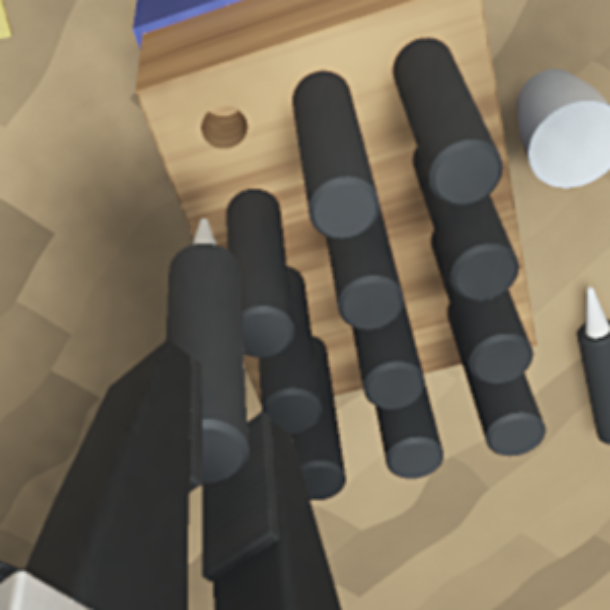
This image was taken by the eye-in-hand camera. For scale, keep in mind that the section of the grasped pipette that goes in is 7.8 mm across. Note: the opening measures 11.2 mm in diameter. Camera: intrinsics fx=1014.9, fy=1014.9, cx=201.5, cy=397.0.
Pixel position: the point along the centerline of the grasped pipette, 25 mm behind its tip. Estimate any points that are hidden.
[204, 289]
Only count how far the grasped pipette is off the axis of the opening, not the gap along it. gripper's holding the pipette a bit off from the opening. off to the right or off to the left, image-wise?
to the left
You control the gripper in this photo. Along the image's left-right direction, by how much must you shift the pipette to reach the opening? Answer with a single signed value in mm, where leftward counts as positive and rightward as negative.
-5 mm
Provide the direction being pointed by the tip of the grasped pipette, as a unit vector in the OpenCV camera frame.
[0.00, -0.65, 0.76]
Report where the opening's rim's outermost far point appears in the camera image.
[224, 149]
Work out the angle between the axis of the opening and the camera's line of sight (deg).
26
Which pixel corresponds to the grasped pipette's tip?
[204, 221]
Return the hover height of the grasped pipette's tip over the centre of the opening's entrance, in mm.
40
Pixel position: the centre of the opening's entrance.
[224, 127]
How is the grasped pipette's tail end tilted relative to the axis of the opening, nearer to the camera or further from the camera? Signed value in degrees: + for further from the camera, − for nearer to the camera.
0
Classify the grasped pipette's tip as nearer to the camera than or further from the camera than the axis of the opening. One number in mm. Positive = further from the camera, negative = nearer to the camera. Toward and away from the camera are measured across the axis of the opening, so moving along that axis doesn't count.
2
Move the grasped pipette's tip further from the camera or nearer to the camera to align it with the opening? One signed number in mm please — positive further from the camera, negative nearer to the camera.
-2
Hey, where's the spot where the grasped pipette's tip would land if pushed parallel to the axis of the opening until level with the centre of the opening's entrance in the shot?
[204, 134]
